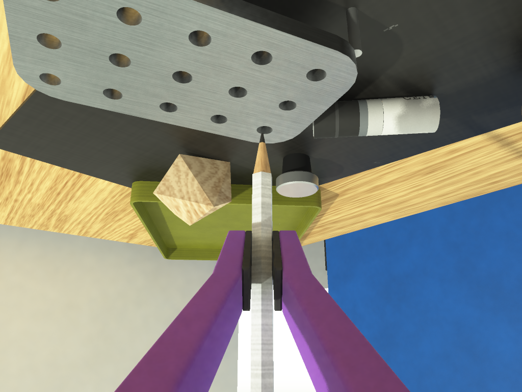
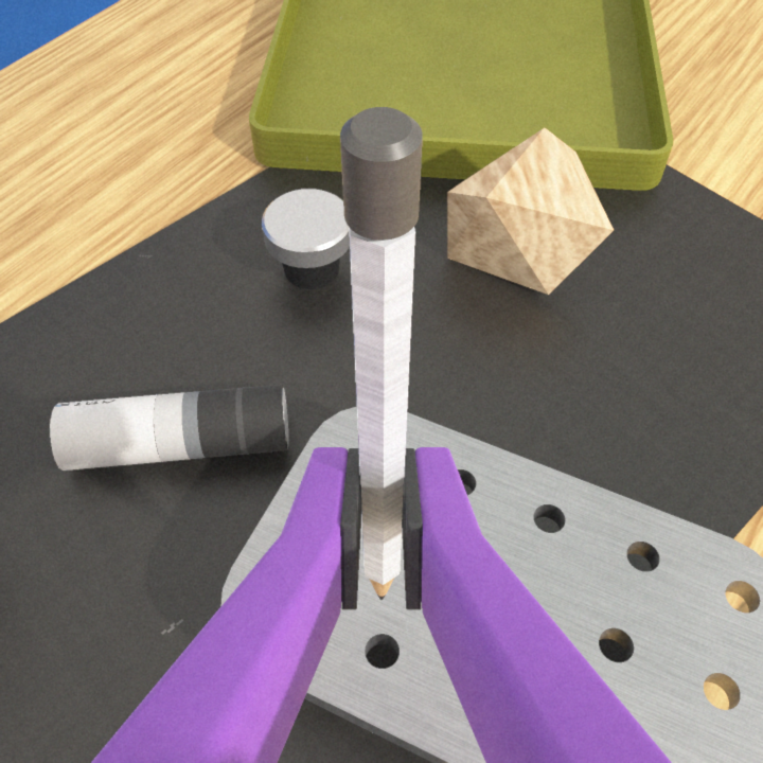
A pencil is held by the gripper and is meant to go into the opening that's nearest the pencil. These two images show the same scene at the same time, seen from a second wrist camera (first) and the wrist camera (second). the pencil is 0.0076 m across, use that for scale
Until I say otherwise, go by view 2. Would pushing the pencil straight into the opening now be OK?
Yes. It's lined up and straight, so push it straight in.
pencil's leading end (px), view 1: (262, 133)
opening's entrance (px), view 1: (261, 58)
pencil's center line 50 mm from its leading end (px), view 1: (262, 269)
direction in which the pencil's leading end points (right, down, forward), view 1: [0.00, -0.94, 0.35]
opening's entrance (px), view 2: (382, 651)
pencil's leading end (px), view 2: (381, 598)
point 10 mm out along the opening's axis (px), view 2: (382, 637)
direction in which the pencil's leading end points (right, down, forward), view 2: [0.00, 0.58, 0.81]
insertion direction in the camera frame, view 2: [0.00, 0.58, 0.81]
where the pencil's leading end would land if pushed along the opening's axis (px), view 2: (381, 649)
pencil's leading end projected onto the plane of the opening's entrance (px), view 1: (262, 58)
